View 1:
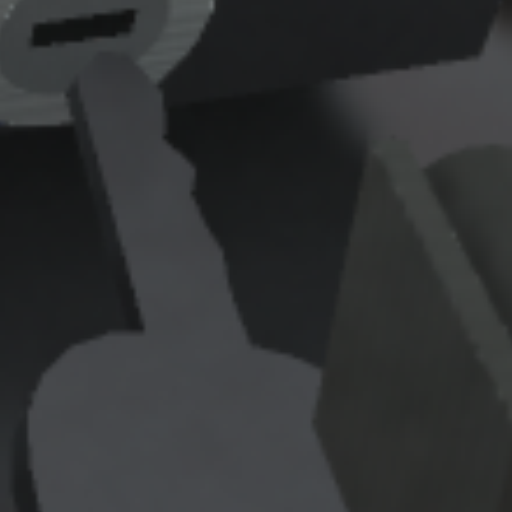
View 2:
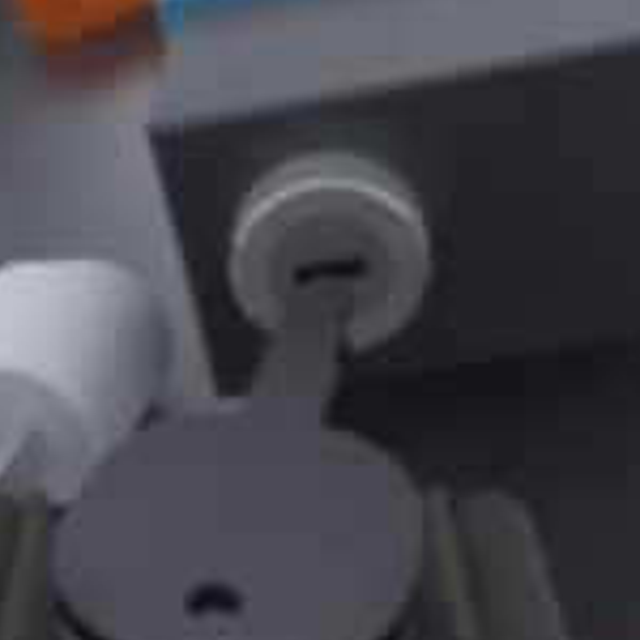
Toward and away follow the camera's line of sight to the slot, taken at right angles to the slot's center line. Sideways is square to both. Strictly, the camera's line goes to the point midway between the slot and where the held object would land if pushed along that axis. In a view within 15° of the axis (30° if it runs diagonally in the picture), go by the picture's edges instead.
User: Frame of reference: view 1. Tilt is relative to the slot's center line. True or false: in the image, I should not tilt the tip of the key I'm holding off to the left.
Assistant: False

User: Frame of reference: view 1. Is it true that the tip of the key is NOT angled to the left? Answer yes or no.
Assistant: yes

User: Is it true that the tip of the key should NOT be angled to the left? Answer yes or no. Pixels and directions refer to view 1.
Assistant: no

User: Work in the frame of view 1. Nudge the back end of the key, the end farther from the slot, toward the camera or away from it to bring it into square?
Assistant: Away from it

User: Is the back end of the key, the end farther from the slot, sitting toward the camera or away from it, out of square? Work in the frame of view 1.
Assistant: Toward the camera

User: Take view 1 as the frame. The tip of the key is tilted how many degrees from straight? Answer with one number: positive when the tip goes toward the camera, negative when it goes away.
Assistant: -5.9°

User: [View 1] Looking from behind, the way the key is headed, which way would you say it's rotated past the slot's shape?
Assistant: Clockwise.

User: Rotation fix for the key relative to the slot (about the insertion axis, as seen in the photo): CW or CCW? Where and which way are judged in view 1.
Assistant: CCW
